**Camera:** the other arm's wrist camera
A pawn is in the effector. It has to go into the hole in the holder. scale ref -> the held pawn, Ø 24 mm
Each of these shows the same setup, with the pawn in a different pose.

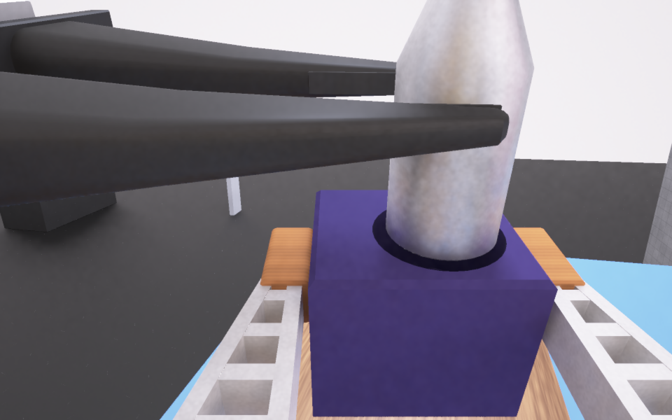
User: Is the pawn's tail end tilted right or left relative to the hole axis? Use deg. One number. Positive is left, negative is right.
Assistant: 0
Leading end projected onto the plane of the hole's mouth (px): (439, 231)

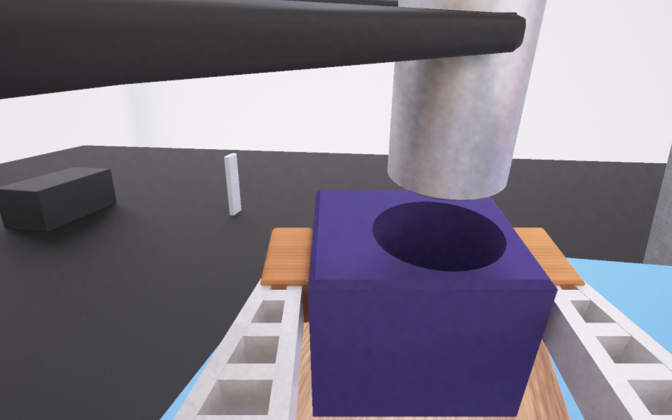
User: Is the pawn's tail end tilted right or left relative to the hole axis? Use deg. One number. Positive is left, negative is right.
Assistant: 0
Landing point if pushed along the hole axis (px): (437, 231)

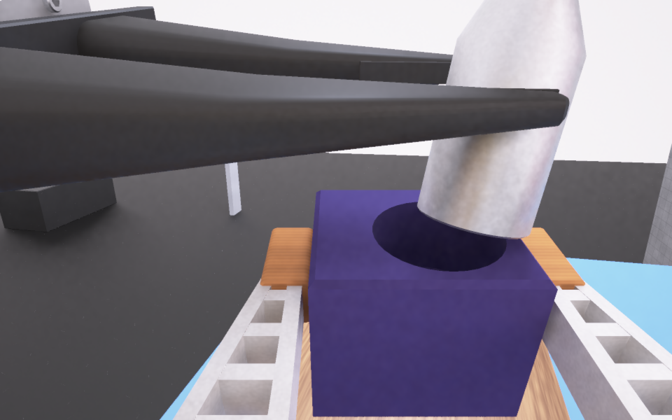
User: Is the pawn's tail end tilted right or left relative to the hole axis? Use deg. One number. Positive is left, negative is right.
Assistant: -5
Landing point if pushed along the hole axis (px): (468, 233)

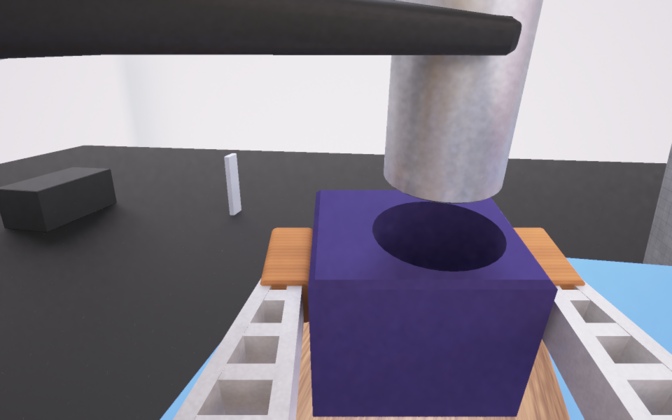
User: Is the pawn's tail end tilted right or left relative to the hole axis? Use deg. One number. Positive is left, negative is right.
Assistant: 0
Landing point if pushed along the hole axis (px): (433, 231)

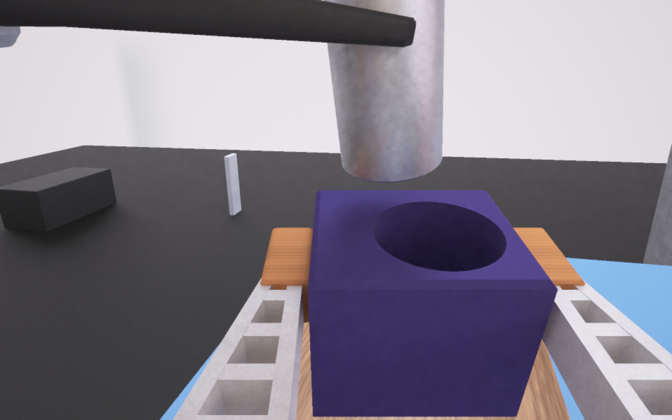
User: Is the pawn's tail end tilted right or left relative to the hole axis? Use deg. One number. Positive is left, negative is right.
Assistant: 6
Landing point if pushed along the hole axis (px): (388, 200)

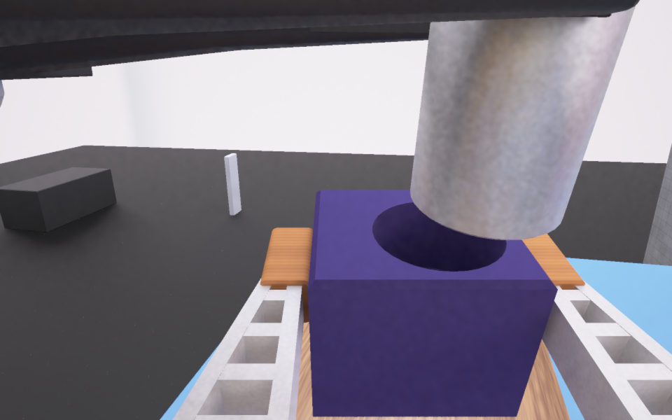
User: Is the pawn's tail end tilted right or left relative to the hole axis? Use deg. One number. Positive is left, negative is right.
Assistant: -1
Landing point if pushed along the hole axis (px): (467, 282)

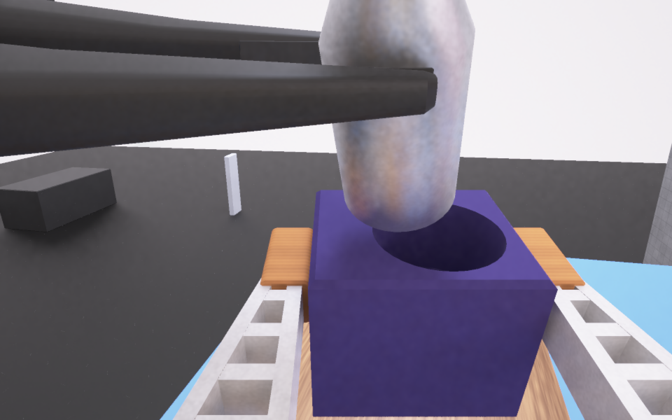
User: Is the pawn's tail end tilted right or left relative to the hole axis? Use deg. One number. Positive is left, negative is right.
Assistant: 3
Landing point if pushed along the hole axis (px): (395, 225)

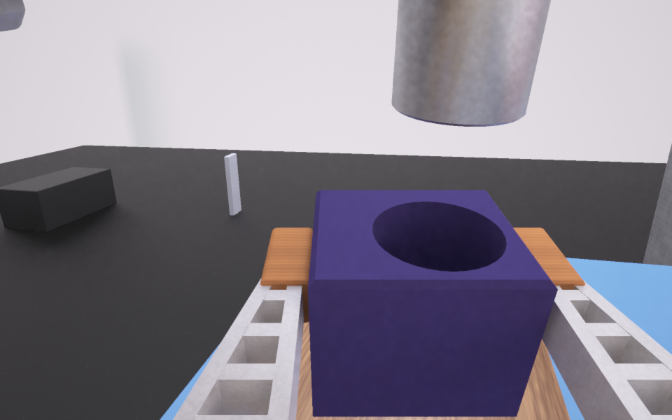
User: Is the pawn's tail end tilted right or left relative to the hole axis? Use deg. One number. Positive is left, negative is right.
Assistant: 0
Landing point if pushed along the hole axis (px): (438, 236)
